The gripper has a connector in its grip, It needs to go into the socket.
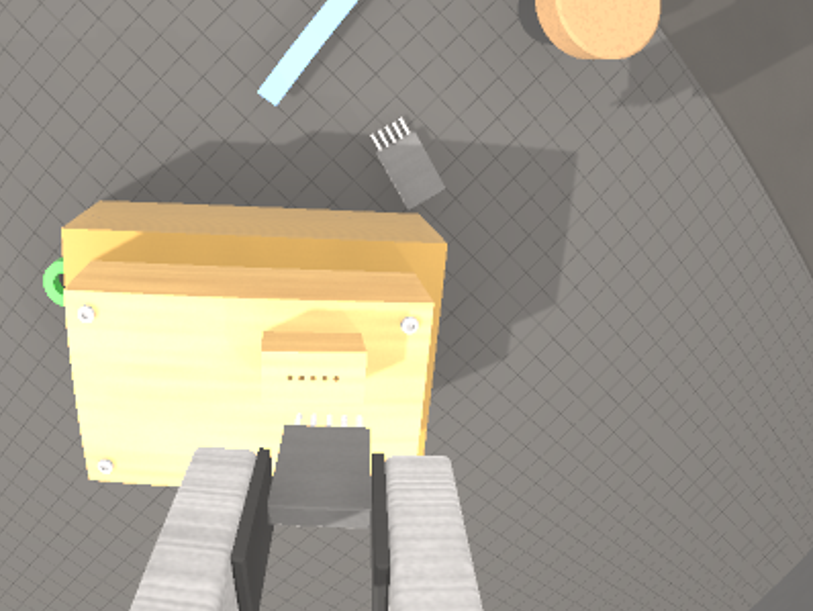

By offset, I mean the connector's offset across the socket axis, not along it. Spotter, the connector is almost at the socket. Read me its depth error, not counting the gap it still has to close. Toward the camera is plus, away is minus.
+8 mm

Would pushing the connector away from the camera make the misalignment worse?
No

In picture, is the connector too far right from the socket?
Yes

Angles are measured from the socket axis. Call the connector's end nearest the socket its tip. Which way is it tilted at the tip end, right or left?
right

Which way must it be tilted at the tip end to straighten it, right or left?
left

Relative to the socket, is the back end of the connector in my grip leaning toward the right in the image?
No
